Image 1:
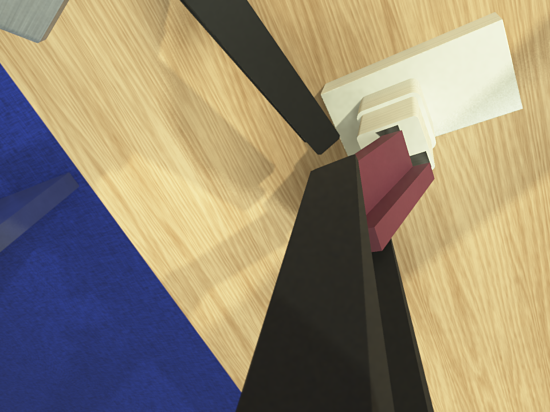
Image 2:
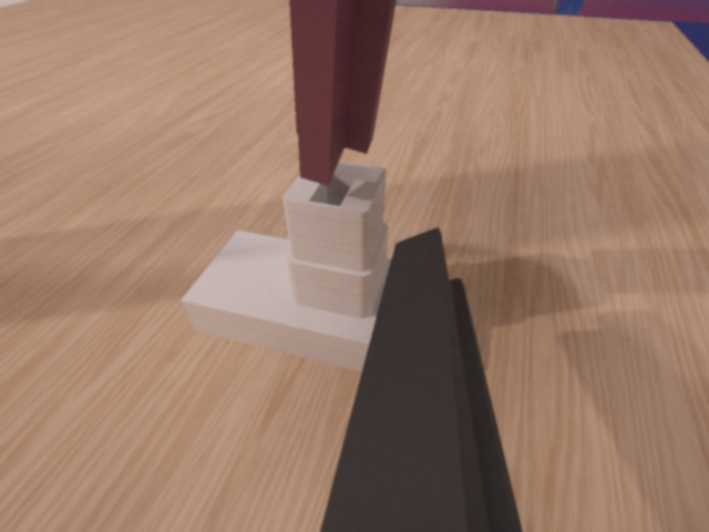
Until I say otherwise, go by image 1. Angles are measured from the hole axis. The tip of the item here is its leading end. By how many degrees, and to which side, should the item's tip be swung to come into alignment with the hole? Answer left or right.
15 degrees, left
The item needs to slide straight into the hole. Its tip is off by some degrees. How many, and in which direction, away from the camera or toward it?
13 degrees, away from the camera.
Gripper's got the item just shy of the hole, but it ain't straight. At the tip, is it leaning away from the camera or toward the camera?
Away
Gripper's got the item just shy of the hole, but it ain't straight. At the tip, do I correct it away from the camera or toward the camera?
Toward
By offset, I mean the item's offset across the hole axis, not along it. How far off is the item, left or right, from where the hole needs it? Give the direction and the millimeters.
1.7 mm right
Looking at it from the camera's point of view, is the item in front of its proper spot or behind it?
front
